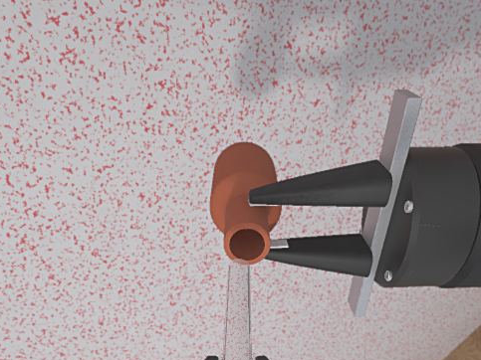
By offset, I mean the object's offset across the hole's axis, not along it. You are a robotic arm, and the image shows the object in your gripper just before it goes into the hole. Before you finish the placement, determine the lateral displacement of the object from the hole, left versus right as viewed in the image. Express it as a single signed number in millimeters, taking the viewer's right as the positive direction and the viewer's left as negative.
-3.7 mm

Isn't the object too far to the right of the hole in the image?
No

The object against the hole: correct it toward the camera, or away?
toward the camera
